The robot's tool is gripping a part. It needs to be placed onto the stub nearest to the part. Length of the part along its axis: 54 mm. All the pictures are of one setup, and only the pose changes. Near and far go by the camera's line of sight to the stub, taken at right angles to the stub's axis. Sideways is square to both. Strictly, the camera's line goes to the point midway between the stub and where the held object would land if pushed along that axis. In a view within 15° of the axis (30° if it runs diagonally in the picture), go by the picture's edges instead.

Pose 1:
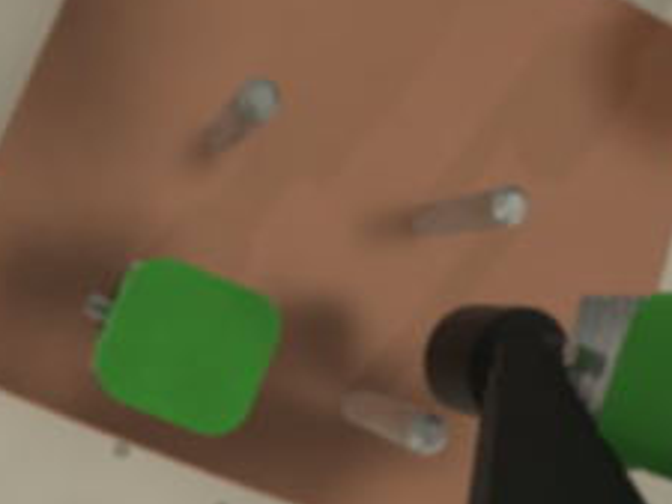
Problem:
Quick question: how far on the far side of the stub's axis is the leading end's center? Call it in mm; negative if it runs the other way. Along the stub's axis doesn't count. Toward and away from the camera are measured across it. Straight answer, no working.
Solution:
+1.3
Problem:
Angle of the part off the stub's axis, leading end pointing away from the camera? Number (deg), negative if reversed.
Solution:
-2.4
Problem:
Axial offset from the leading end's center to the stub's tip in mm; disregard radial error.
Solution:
2.1 mm

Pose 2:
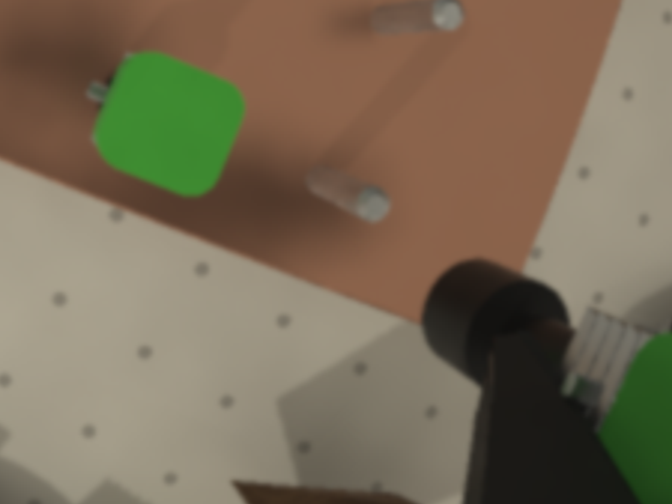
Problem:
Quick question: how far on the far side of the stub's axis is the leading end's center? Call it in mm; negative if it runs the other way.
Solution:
+7.1
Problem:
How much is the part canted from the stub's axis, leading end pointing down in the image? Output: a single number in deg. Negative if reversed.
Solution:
+0.8
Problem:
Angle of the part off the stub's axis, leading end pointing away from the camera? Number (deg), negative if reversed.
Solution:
-1.7
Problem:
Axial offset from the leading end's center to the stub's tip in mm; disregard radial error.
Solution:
28.7 mm

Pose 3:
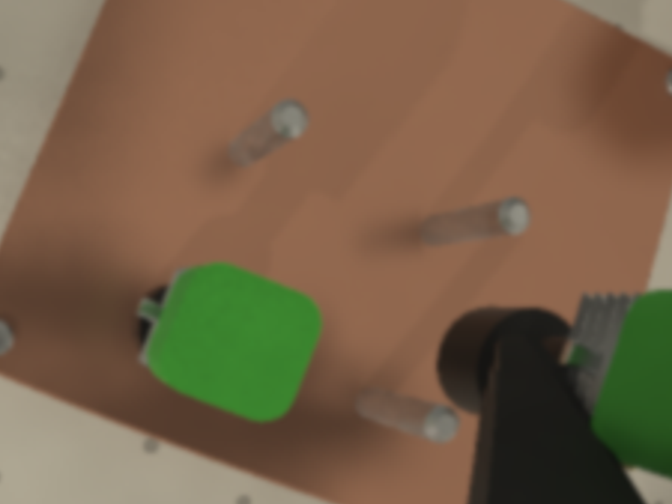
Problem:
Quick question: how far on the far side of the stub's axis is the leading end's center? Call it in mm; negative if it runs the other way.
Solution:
-2.6
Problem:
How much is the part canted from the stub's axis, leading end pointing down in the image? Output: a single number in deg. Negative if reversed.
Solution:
-1.2
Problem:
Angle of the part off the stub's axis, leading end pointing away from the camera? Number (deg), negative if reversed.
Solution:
+1.9
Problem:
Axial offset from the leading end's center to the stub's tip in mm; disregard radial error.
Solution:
13.0 mm
